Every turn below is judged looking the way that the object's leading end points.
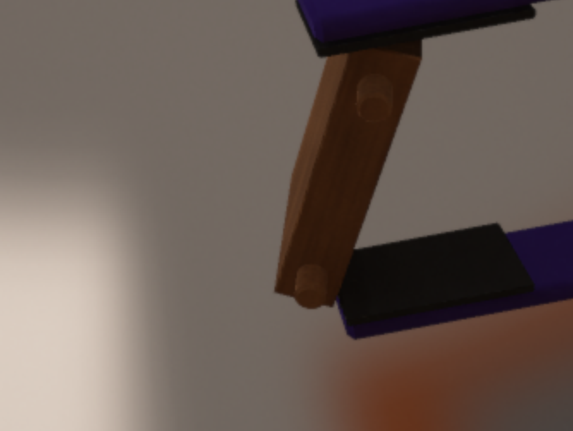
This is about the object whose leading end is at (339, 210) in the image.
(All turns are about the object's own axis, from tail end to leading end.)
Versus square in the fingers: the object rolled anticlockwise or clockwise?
Anticlockwise
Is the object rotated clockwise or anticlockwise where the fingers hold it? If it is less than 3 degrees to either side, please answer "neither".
Anticlockwise
